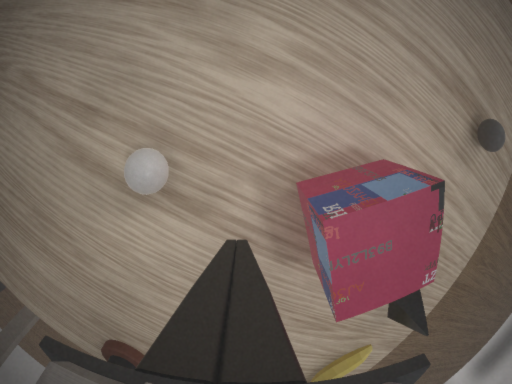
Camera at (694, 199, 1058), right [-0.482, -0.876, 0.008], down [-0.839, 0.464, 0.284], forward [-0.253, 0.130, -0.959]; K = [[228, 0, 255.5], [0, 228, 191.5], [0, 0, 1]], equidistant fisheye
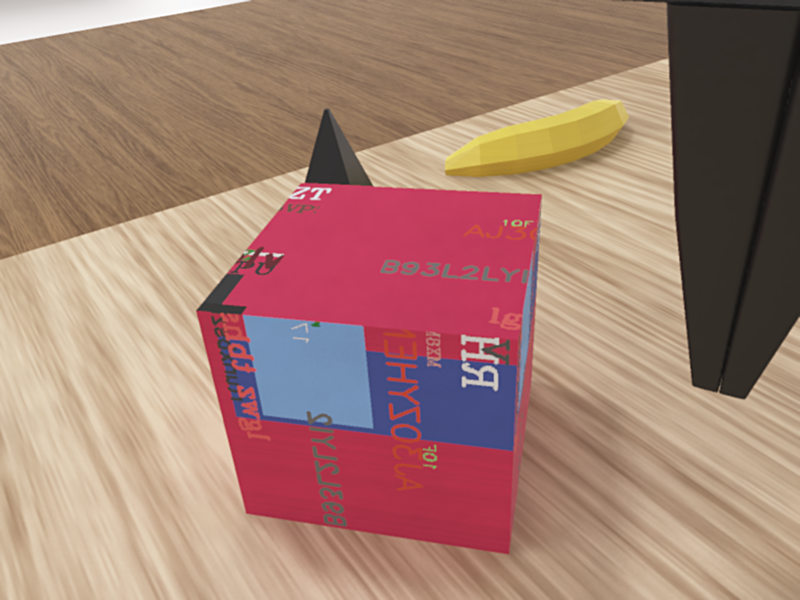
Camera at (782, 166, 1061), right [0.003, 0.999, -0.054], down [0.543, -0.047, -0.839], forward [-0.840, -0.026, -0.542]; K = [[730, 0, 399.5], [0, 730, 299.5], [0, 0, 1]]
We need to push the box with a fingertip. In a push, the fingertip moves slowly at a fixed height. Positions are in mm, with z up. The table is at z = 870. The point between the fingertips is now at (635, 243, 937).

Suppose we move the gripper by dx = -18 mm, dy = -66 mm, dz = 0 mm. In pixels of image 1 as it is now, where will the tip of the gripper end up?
(344, 225)

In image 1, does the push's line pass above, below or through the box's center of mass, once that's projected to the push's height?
Above it

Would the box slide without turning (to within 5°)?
No
